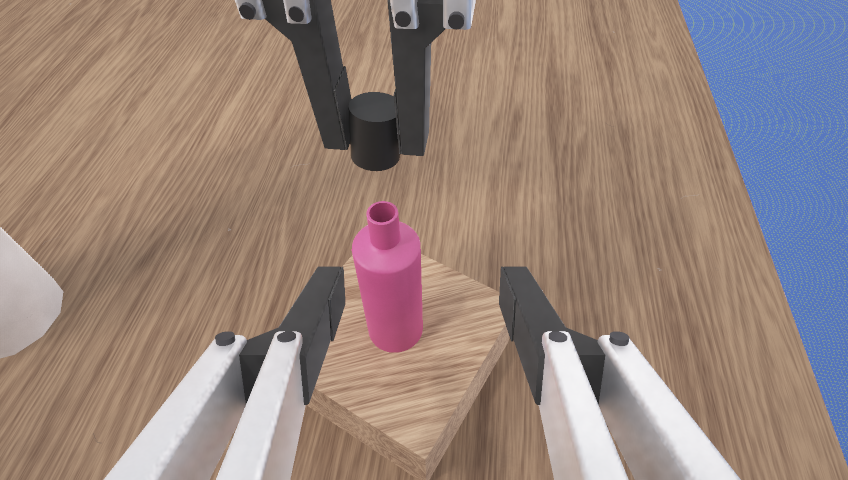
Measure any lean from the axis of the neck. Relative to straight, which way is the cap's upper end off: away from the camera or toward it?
Its upper end is off away from the camera.
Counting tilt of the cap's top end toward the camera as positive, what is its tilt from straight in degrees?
-3°
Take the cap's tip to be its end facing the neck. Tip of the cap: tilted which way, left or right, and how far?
5° to the left
